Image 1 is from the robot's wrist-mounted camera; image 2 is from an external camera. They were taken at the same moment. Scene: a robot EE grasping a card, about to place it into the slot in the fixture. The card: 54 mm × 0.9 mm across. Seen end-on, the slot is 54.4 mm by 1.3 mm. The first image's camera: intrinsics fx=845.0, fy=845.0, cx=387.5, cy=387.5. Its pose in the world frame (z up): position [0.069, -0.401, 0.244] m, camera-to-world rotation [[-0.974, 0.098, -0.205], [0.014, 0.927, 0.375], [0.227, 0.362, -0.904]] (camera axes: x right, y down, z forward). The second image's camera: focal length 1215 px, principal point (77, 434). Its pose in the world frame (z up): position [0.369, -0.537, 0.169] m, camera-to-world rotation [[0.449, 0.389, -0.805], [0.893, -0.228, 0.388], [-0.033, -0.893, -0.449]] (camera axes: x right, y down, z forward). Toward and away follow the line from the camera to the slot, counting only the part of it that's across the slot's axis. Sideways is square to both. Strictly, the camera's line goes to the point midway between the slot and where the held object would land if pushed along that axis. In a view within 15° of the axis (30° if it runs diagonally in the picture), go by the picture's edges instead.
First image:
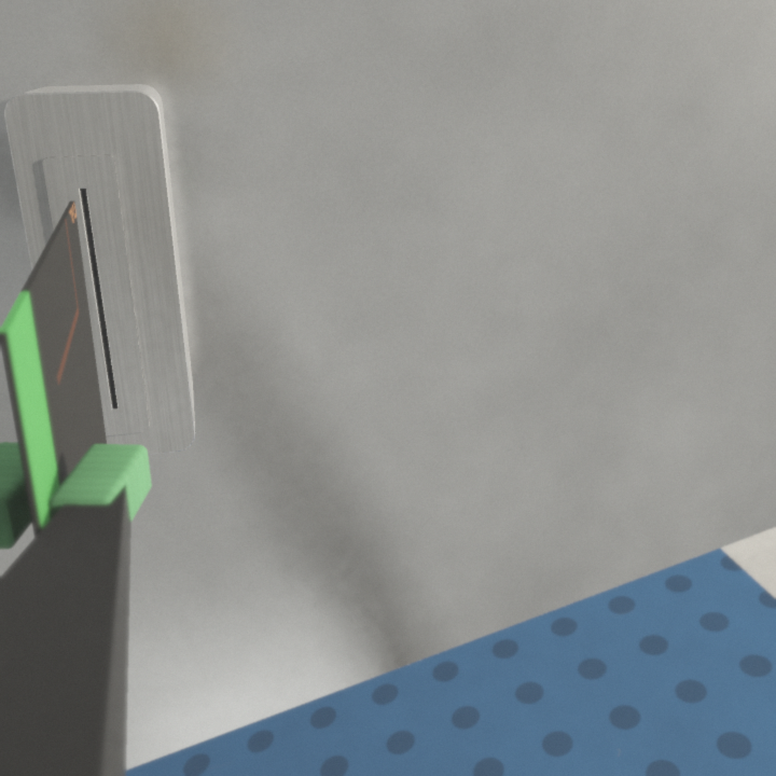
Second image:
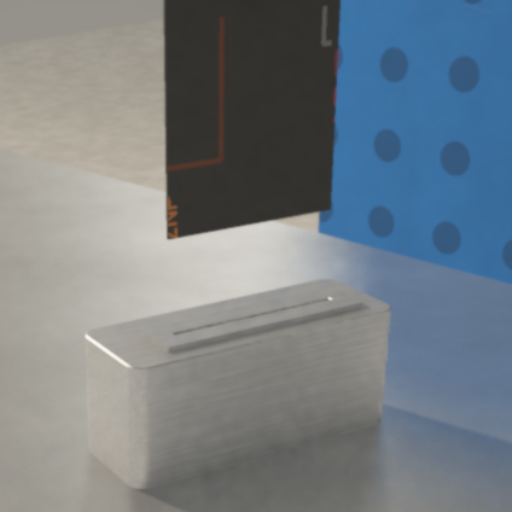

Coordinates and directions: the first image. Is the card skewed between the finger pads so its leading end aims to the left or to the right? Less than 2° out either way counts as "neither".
Left
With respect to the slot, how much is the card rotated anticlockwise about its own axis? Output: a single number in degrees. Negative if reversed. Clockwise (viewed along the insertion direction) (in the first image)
-1
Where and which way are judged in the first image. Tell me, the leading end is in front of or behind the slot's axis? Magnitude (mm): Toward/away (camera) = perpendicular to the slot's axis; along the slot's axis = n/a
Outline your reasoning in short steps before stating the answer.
The first image: leading end at (89, 332), slot at (99, 304)
The second image: leading end at (251, 224), slot at (254, 315)
Let g be the gap along the axis, d the offset away from the first image's camera, and s the offset to the right in the first image
s ≈ -0.3 mm
In the first image it looks 6.1 mm out along the axis: 0.28 g + 0.96 d = 6.1
In the second image it looks 25.6 mm out along the axis: 0.93 g + 0.07 d + 0.35 s = 25.6
Solving: g = 27.8 mm, d = -1.7 mm
Answer: In front, 1.7 mm
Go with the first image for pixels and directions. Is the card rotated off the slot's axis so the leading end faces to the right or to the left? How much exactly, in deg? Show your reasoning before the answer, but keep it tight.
Leading end at (89, 332)
50 mm back along its center line: (68, 428)
If it were straight, that would be at (60, 429)
The difference has a component of 7.7 px to the right
At about 6.85 px/mm, that's 7.7 / 6.85 = 1.1 mm
Its rear end leans asin(1.1 / 50) = 1° that way, so its leading end points to the left
Answer: Left, 1°
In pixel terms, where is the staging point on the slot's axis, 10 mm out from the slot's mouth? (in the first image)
(96, 316)
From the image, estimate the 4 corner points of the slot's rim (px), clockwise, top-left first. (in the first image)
(80, 193), (86, 192), (117, 405), (111, 405)
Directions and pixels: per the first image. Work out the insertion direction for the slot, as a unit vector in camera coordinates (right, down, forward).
[-0.23, -0.36, 0.90]
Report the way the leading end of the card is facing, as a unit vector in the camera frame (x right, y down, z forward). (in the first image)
[-0.25, -0.36, 0.90]
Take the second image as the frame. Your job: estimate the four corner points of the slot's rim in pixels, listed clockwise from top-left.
(175, 332), (325, 298), (328, 299), (178, 333)
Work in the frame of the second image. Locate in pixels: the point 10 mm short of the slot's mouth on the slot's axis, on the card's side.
(255, 283)
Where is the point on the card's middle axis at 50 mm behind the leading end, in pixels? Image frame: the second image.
(254, 39)
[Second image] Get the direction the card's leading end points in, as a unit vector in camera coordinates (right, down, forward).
[0.04, 0.90, 0.43]
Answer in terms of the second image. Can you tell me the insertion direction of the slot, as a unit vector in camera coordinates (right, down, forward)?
[0.03, 0.89, 0.45]
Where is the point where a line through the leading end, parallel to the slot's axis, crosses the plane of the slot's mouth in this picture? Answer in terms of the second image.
(248, 316)
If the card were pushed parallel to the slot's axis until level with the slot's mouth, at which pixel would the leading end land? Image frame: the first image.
(100, 296)
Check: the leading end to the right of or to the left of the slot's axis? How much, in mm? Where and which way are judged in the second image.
Left, 1.8 mm
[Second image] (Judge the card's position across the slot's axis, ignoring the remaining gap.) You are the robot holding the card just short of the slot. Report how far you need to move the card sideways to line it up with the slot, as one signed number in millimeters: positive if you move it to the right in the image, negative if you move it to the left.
+1.8 mm
